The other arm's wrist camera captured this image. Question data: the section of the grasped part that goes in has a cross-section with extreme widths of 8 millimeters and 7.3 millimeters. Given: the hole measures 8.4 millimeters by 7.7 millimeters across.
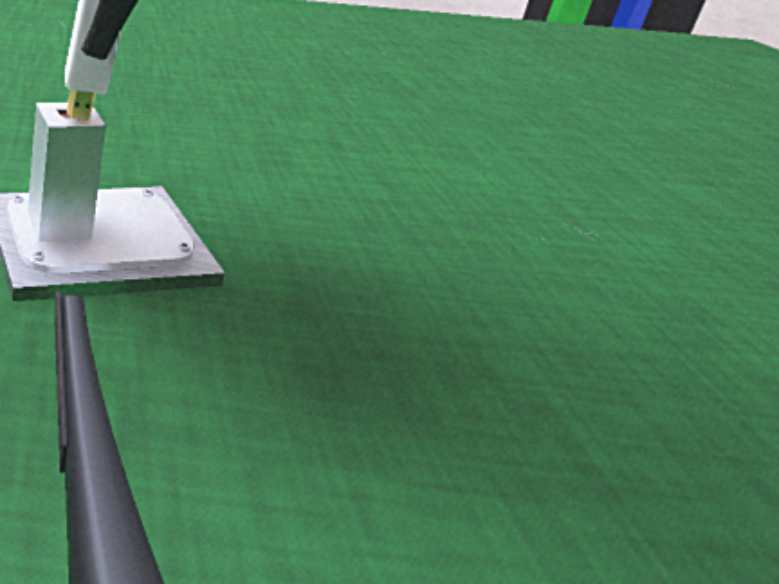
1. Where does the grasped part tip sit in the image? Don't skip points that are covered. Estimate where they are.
[78, 114]
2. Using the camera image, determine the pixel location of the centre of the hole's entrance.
[70, 113]
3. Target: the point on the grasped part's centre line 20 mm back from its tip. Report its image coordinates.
[89, 62]
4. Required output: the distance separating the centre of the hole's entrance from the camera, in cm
25.0 cm
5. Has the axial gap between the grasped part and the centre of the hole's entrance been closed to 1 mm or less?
Yes
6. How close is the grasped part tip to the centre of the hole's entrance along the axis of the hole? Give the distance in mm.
0.7 mm
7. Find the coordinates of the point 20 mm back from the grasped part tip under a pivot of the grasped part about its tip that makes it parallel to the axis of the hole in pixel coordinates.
[84, 59]
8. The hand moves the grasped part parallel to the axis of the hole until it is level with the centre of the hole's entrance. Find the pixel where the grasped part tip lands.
[78, 116]
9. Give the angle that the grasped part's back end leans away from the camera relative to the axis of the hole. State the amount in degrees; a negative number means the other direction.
-4.9
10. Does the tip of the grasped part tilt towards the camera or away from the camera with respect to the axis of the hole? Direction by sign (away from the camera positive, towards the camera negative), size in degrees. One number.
4.9
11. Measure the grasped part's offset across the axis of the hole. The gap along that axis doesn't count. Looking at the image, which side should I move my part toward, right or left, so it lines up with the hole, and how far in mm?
Left, 2.8 mm
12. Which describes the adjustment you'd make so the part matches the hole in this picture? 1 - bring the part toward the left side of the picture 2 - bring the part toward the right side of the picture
1
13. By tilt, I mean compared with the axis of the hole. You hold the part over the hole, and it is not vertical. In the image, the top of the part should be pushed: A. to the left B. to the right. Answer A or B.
A
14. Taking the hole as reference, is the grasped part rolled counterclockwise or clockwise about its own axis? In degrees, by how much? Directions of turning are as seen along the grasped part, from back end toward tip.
Unclear from this view: probably between 42.0° clockwise and 6.0° clockwise. I'd look again from closer, or from another side.
